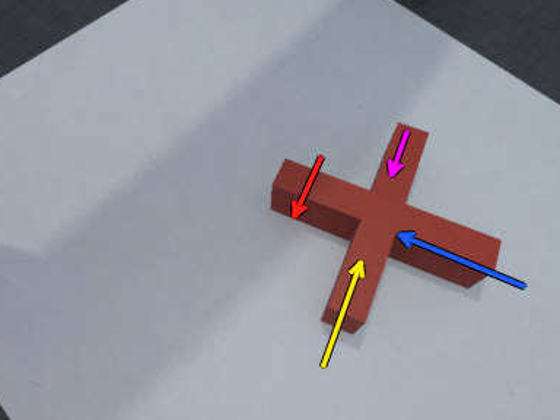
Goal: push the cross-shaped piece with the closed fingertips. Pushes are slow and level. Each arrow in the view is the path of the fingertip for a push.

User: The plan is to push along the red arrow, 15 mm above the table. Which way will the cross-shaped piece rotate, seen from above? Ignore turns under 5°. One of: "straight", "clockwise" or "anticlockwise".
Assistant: anticlockwise
